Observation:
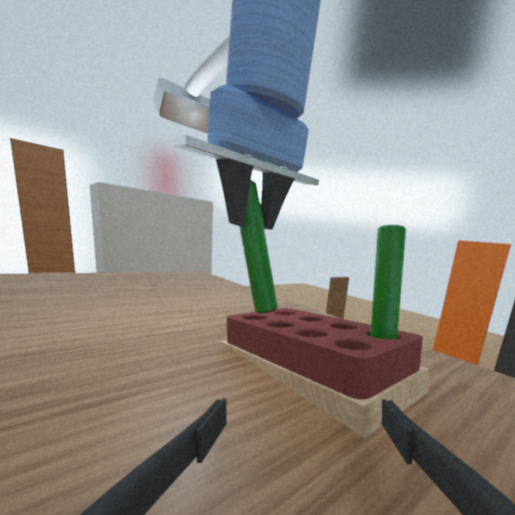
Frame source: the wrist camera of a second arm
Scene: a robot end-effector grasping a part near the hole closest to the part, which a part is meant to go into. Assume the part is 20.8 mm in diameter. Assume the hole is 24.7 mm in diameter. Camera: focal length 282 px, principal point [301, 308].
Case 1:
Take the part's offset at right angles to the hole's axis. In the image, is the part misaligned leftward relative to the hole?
Yes

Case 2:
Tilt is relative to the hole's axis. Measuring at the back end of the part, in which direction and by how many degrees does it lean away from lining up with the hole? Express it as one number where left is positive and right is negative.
+10°
